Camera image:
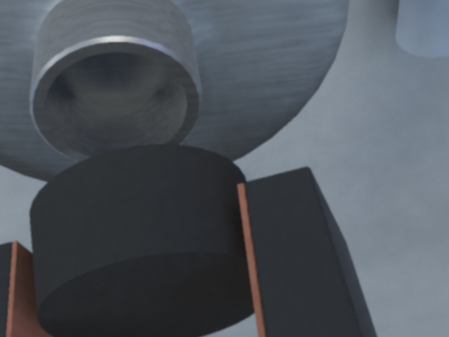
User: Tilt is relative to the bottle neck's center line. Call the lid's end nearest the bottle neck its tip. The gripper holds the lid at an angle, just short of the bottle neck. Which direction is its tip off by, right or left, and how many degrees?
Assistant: Left, 7 degrees

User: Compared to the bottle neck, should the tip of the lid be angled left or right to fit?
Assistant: Right.

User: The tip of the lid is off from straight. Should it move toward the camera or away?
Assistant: away

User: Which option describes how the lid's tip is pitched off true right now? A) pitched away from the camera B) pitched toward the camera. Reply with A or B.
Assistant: B

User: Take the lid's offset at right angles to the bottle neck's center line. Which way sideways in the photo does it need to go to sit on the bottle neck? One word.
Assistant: left

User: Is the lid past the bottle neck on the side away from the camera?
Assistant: Yes
